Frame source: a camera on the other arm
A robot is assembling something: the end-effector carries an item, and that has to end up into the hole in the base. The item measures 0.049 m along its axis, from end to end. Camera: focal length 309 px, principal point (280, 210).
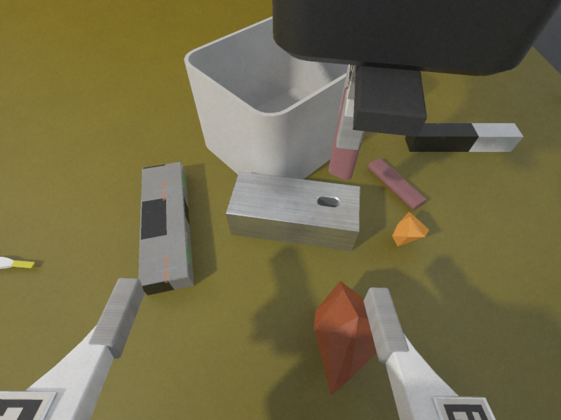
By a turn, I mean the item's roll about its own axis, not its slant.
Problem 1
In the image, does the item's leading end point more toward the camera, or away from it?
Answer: away
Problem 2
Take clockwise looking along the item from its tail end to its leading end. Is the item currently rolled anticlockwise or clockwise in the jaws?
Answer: clockwise
